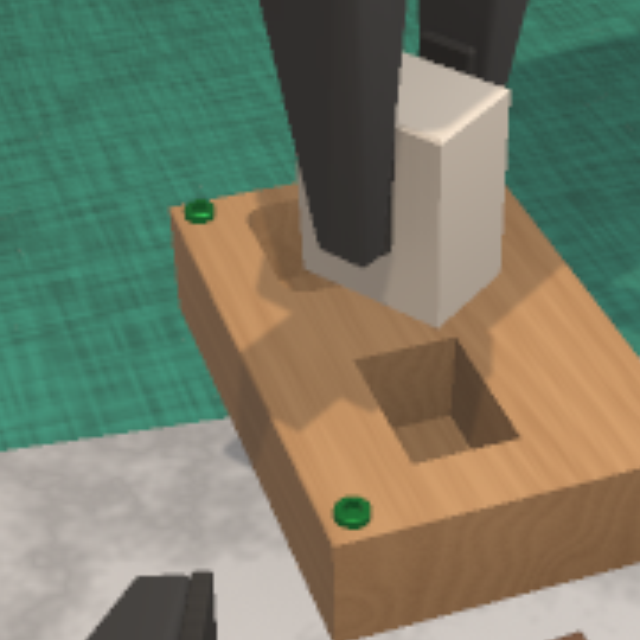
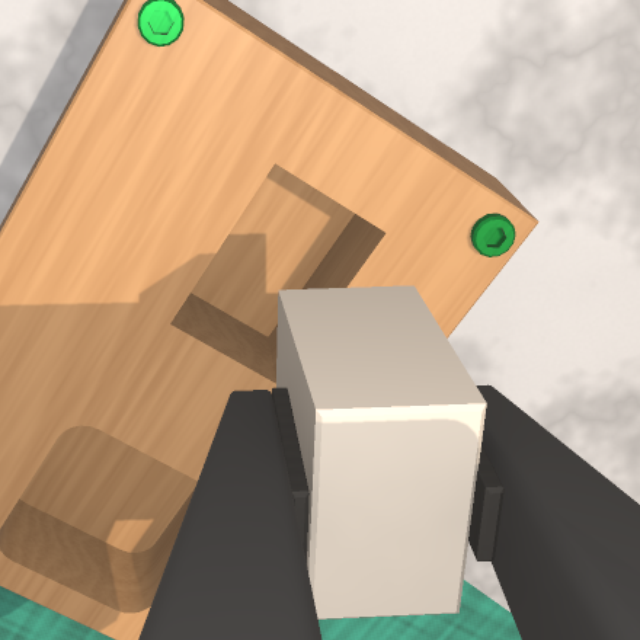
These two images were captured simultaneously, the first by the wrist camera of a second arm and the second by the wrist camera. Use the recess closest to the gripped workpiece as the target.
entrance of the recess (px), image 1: [434, 397]
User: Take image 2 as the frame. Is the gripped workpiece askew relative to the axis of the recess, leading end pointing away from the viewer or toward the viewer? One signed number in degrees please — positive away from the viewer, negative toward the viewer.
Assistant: -1
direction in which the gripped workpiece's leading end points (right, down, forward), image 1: [0.04, 0.65, 0.76]
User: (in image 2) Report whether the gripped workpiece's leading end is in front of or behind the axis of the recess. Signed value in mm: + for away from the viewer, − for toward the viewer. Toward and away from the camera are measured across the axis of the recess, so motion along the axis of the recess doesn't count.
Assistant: 5.7
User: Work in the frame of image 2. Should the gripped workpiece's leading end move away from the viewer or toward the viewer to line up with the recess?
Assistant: toward
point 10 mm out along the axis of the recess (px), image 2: [281, 302]
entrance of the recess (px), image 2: [276, 279]
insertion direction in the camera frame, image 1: [0.00, 0.66, 0.75]
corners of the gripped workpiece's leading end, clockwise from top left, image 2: [282, 292], [408, 288], [393, 460], [277, 465]
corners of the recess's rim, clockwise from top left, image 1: [353, 360], [455, 336], [521, 438], [412, 464]
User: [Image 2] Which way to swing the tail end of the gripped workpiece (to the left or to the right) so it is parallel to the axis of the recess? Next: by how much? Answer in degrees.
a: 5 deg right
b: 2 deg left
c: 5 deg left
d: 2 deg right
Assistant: b
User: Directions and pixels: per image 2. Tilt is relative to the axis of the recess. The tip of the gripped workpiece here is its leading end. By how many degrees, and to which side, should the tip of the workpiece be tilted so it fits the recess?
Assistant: 2° to the right
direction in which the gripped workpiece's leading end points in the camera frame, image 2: [-0.05, -0.48, 0.88]
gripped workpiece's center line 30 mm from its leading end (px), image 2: [384, 496]
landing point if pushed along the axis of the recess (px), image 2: [315, 301]
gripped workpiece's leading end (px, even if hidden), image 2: [340, 380]
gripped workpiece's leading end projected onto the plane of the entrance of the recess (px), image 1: [396, 407]
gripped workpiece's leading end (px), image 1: [401, 273]
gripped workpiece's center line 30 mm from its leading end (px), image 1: [400, 115]
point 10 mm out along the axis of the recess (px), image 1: [437, 355]
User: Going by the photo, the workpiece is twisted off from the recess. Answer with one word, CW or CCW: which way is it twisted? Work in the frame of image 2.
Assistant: CCW
